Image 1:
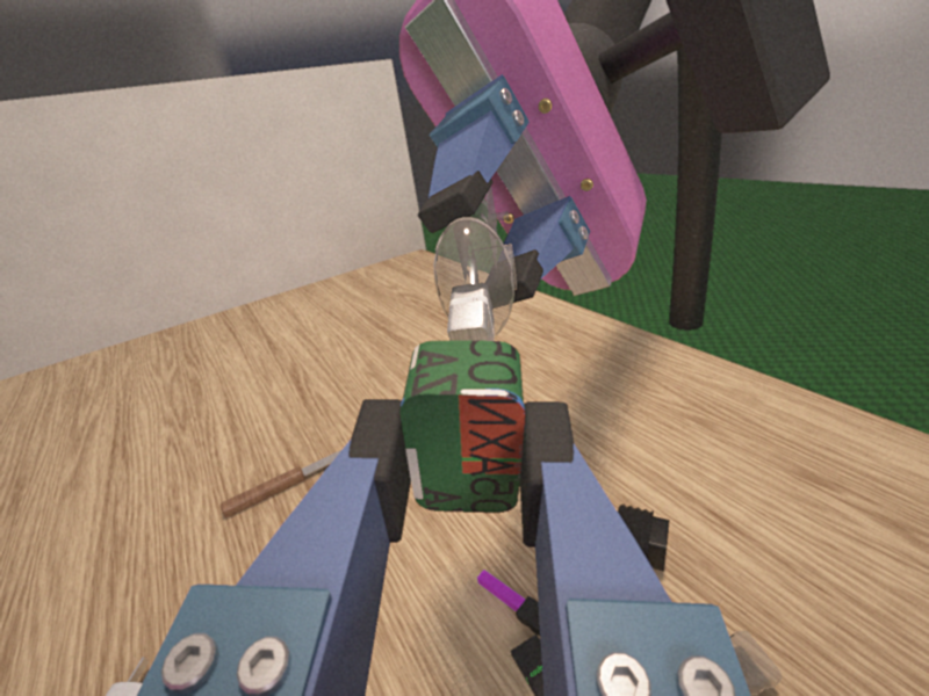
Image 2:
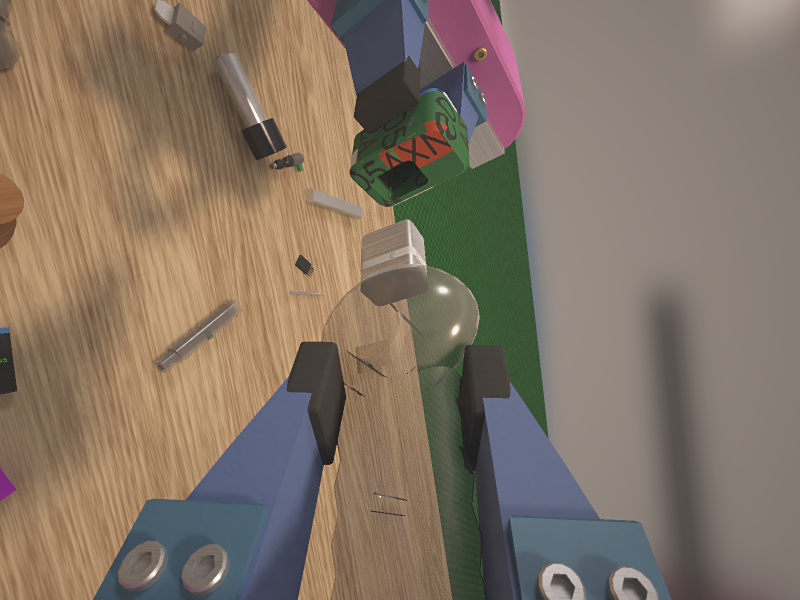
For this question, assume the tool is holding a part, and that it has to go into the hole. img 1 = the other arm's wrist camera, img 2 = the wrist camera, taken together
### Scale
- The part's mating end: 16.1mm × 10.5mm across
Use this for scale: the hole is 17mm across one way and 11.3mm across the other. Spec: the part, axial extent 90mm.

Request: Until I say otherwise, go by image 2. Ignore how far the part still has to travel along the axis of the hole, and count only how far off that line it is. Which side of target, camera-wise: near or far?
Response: Near.
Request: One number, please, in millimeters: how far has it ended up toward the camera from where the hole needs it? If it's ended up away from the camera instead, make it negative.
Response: +0.9 mm
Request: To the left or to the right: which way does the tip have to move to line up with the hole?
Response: Right
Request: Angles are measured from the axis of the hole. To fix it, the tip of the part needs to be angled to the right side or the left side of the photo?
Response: It needs to be angled to the right side.
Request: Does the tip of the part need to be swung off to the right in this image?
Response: Yes.
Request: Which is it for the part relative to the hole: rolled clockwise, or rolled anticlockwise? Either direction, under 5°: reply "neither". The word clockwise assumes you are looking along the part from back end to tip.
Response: Clockwise
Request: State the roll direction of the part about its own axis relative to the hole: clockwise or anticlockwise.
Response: Clockwise
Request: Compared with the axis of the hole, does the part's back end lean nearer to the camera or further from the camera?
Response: Nearer
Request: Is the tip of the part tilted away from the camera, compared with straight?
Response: Yes
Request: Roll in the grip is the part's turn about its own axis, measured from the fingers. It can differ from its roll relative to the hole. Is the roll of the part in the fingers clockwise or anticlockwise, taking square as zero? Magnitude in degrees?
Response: Anticlockwise, 24°
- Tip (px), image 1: (471, 349)
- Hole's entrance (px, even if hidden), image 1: (461, 413)
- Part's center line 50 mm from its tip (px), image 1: (476, 248)
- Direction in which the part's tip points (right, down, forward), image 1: [-0.05, 0.70, -0.72]
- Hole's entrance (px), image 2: (398, 182)
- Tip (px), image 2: (392, 237)
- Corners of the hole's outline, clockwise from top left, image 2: (367, 181), (410, 158), (430, 182), (388, 202)
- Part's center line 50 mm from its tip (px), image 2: (399, 407)
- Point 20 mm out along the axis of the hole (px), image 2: (395, 230)
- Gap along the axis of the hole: 23.4 mm
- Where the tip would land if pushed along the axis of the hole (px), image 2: (396, 179)
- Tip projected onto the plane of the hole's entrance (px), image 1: (467, 414)
